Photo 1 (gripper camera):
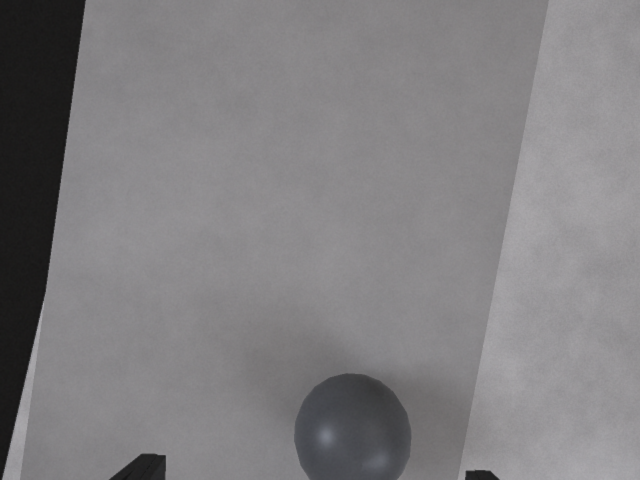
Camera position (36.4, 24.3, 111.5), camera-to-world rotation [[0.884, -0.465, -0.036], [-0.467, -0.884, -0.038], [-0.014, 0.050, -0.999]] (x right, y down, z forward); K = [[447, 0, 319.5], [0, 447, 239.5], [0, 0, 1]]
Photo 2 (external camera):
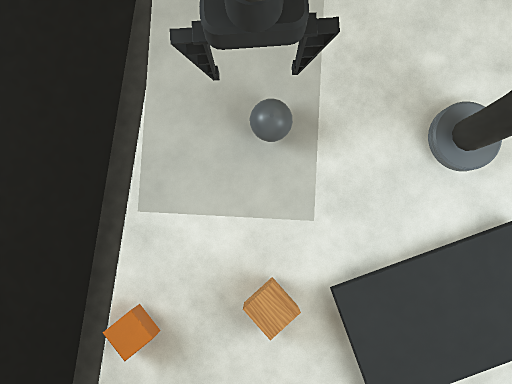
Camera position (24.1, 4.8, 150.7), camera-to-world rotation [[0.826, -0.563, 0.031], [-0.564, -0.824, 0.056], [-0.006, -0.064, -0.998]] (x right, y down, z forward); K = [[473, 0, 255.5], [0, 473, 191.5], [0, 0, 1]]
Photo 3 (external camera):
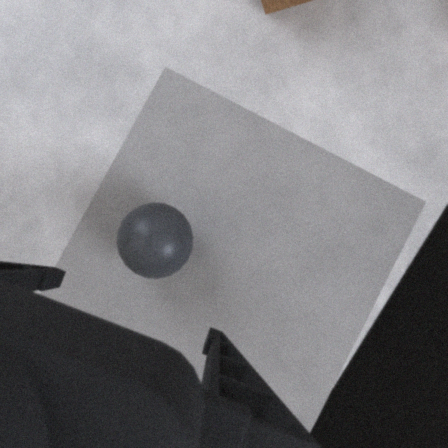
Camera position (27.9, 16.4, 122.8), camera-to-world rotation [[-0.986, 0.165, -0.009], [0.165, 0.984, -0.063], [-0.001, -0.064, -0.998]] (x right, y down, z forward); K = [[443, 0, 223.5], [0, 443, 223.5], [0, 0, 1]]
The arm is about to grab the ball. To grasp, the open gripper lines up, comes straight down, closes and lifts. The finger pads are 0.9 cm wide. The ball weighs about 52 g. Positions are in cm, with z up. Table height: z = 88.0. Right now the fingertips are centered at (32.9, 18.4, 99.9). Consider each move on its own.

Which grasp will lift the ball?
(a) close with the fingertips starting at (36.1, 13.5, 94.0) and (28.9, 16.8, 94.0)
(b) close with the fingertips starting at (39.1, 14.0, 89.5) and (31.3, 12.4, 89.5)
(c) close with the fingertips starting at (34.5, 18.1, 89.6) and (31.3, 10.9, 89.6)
(c)

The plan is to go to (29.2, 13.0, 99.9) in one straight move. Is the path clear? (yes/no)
yes

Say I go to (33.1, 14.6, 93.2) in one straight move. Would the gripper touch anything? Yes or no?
No

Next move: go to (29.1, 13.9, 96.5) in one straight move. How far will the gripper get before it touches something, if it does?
All the way

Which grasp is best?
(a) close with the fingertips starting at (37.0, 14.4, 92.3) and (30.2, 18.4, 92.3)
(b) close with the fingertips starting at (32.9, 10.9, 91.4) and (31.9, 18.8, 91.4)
(b)

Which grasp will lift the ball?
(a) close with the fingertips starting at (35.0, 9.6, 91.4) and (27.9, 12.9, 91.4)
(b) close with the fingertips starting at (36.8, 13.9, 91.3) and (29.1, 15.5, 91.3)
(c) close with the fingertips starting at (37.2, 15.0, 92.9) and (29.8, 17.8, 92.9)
(b)

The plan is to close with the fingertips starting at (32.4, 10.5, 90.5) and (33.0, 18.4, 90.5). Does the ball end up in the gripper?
Yes.

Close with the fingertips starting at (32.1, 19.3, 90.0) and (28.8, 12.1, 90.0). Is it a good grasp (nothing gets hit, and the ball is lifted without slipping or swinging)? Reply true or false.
false

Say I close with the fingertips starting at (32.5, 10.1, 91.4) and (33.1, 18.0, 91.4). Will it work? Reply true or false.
true
